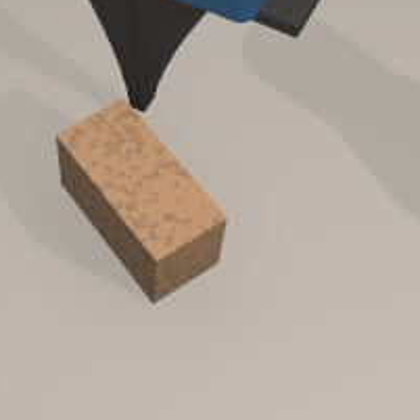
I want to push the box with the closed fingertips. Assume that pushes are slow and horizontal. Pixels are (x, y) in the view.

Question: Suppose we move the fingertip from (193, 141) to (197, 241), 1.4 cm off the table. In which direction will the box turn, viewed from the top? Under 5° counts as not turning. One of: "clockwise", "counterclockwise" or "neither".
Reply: clockwise
